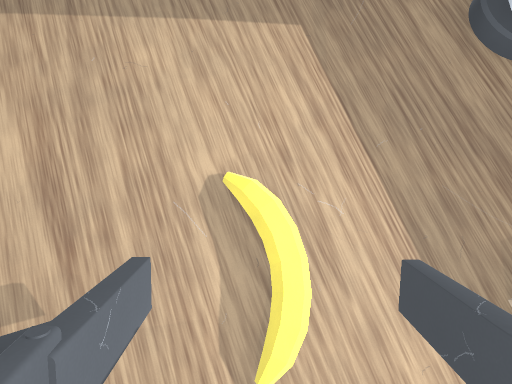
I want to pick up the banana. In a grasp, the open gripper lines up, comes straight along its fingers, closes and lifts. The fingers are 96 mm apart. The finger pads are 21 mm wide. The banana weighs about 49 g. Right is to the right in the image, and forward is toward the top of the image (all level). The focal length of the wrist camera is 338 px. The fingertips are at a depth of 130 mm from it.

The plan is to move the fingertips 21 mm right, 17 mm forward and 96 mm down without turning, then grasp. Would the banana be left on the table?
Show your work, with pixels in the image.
Open fingertips: [225, 264] and [367, 266]
Their height above the table: 12 mm
Way in: clear.
The fingers overlap it by 16 mm from their tips.
Width at the pads: 26 mm
Once gripped, the pads press on it about 10° from head-on.
Weight: about 49 g
Center of mass: [277, 264]
The pads can hold that.
Answer: No.

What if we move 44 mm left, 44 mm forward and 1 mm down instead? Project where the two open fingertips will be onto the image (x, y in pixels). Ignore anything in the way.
[56, 176] and [283, 179]

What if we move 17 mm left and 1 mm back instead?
[105, 285] and [355, 287]

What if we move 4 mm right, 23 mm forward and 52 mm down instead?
[189, 244] and [362, 246]

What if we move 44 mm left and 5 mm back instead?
[31, 296] and [286, 298]

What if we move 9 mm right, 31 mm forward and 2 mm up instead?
[179, 205] and [414, 207]

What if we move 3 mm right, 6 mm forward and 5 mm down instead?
[163, 269] and [400, 271]

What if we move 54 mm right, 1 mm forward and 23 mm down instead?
[284, 283] and [494, 285]
